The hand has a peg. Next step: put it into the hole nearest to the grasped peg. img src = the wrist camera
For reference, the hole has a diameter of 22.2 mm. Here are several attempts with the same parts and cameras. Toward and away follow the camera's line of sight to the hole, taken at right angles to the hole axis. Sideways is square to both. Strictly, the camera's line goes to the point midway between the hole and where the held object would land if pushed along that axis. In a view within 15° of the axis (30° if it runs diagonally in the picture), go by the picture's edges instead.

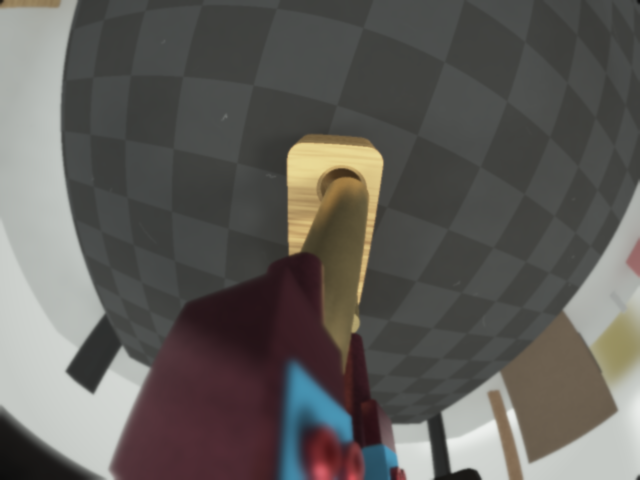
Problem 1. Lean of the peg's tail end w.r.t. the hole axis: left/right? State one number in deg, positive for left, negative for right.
+10
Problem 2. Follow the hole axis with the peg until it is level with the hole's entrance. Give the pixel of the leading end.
(347, 191)
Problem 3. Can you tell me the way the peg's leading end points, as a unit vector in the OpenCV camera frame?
[0.22, -0.61, 0.76]

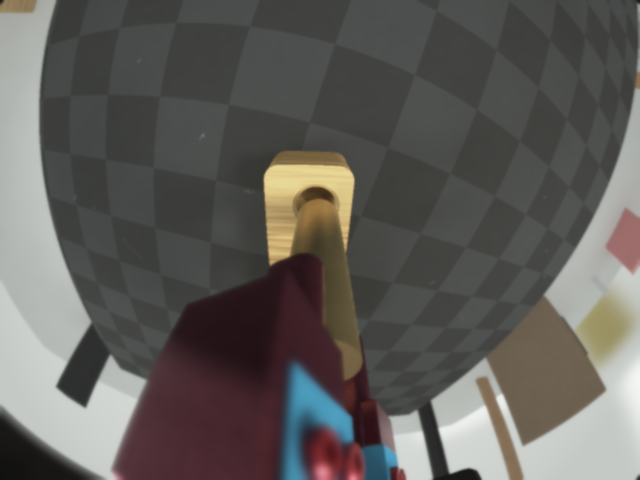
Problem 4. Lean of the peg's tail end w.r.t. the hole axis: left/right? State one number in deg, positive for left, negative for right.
+2
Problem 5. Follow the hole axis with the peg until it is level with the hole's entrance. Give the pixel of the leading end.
(317, 209)
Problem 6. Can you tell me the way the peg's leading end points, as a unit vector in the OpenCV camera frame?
[0.00, -0.47, 0.88]

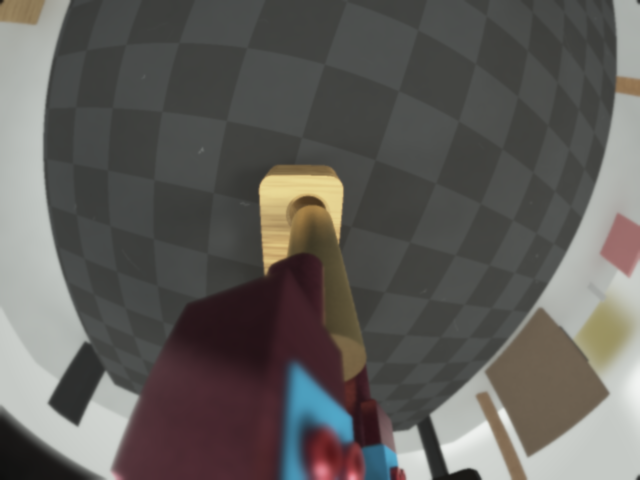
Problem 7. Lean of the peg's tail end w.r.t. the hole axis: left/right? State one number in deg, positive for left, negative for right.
0
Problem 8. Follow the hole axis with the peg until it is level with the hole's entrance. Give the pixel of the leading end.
(311, 213)
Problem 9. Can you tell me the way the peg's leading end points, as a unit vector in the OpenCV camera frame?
[-0.05, -0.43, 0.90]

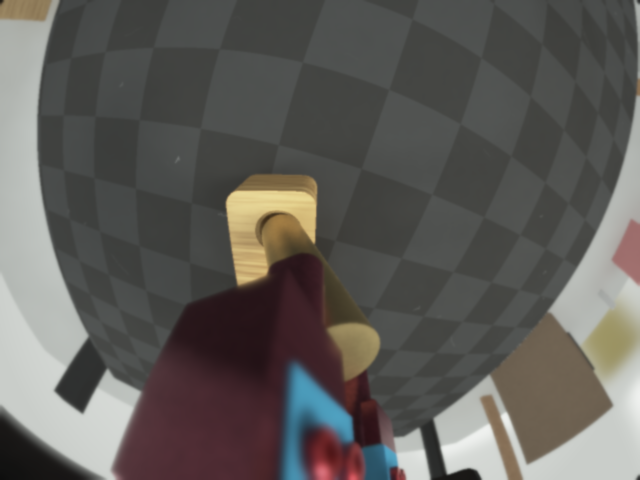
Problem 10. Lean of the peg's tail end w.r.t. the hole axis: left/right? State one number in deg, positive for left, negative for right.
-13
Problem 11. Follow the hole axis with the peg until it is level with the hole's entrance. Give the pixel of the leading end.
(283, 230)
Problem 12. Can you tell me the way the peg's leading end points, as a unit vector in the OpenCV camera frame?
[-0.28, -0.35, 0.89]

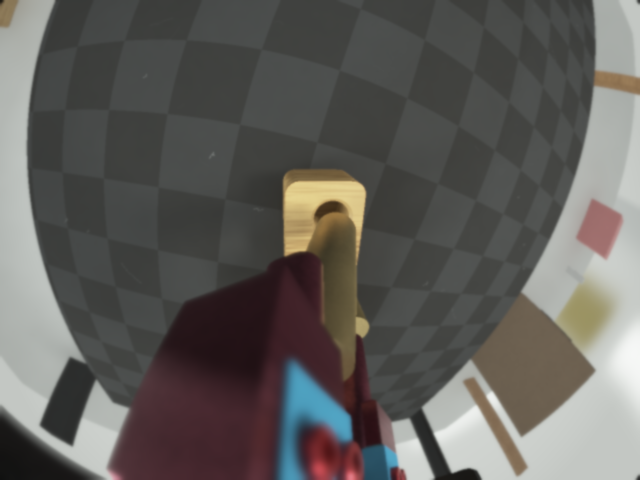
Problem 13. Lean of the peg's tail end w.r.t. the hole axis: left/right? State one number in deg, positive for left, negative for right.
+13
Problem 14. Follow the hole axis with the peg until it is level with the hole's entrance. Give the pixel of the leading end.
(328, 217)
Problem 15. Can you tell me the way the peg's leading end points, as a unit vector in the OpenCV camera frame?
[0.13, -0.38, 0.91]

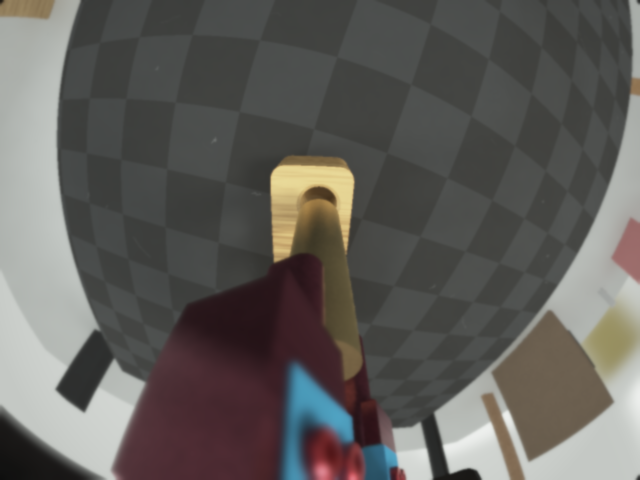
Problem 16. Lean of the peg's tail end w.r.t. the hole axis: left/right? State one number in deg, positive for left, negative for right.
0
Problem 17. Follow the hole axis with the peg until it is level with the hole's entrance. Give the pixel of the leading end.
(318, 205)
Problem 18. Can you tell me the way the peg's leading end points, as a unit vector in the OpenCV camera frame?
[0.00, -0.47, 0.88]

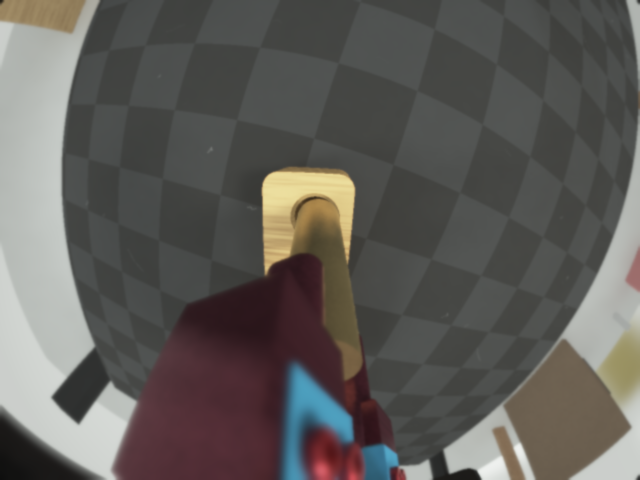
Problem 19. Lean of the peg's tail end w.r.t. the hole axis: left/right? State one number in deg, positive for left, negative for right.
-5
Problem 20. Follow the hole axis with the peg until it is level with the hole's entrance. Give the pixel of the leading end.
(318, 217)
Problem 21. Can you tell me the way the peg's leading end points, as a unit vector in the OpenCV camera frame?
[0.00, -0.47, 0.88]

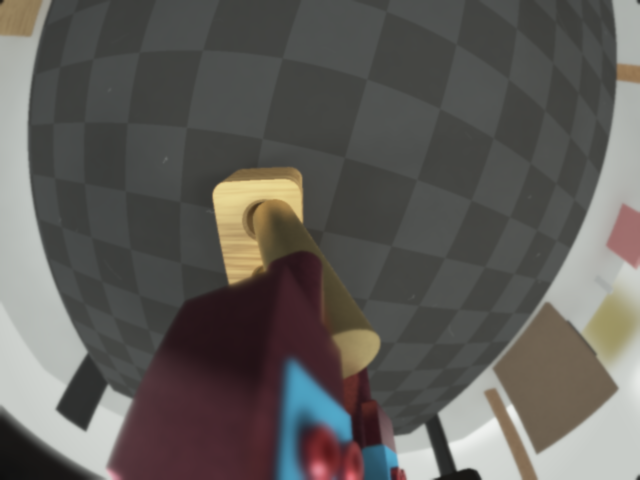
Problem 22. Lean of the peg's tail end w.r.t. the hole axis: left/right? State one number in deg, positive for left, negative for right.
-16
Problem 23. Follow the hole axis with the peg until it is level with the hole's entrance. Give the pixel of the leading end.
(275, 213)
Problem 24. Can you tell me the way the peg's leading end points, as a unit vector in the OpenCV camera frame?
[-0.33, -0.45, 0.83]
